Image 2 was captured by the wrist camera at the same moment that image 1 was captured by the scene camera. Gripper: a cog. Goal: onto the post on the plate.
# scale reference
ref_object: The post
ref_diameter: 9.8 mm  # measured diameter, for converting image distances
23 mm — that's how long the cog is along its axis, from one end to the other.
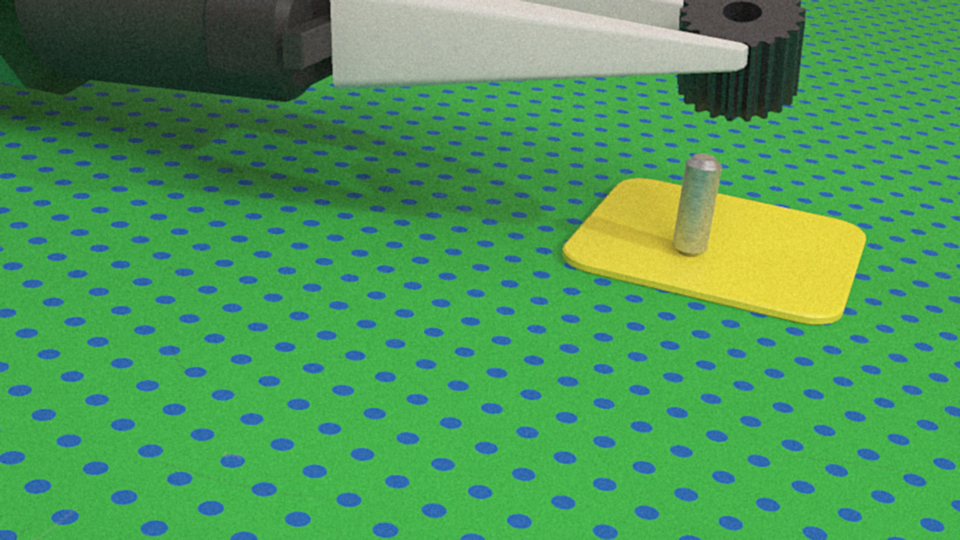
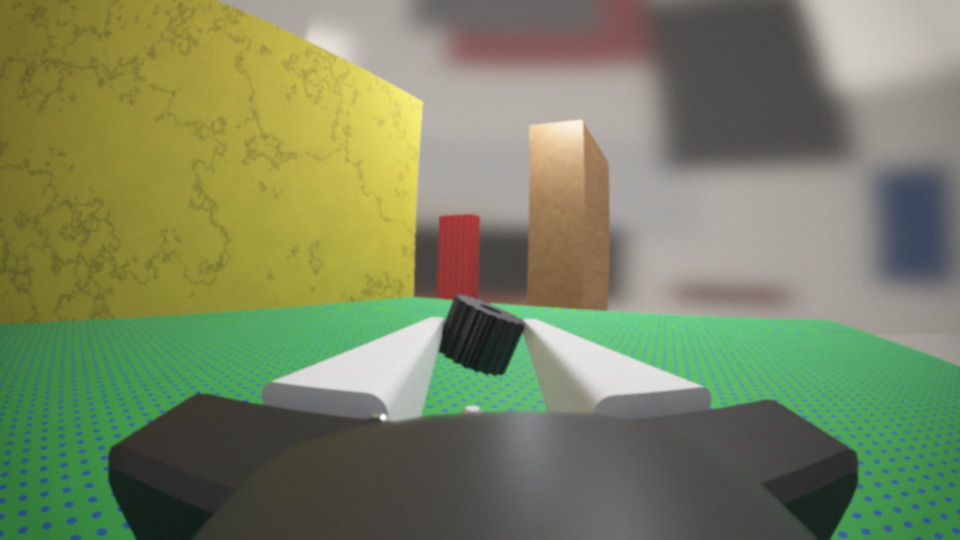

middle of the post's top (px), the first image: (705, 157)
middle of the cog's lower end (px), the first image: (737, 86)
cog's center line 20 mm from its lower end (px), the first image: (741, 21)
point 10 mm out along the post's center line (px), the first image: (711, 122)
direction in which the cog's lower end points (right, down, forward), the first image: [0.07, 0.73, 0.68]
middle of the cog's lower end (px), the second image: (470, 358)
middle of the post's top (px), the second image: (472, 408)
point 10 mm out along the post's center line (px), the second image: (473, 386)
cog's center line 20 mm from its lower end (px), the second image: (488, 315)
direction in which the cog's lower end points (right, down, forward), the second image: [-0.37, 0.93, 0.05]
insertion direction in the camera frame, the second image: [-0.03, 1.00, 0.01]
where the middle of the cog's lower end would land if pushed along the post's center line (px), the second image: (469, 404)
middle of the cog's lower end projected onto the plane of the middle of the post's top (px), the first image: (723, 159)
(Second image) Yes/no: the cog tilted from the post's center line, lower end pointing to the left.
yes
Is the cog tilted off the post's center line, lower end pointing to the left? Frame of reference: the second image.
yes
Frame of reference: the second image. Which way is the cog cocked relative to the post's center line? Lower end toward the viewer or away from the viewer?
away
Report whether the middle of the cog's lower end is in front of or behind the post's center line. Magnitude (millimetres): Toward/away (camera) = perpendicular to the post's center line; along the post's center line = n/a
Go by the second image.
behind, 5 mm
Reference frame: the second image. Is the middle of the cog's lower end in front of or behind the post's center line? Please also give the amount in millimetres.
behind, 5 mm
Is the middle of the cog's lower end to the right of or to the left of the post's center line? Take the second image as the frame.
left
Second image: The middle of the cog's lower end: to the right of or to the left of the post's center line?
left
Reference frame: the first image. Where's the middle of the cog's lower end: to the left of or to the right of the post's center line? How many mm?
right, 5 mm
